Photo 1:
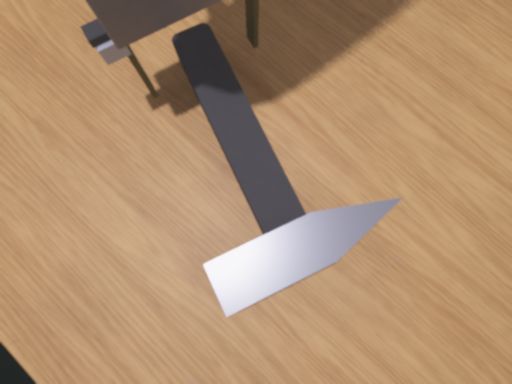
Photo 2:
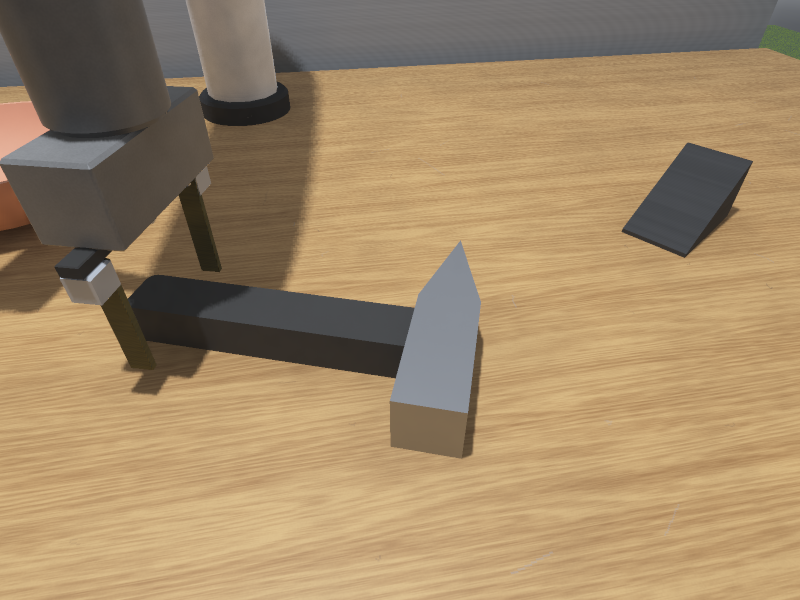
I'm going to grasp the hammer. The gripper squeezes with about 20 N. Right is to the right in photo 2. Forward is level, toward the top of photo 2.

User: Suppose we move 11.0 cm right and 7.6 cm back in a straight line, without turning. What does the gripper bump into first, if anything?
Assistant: The hammer
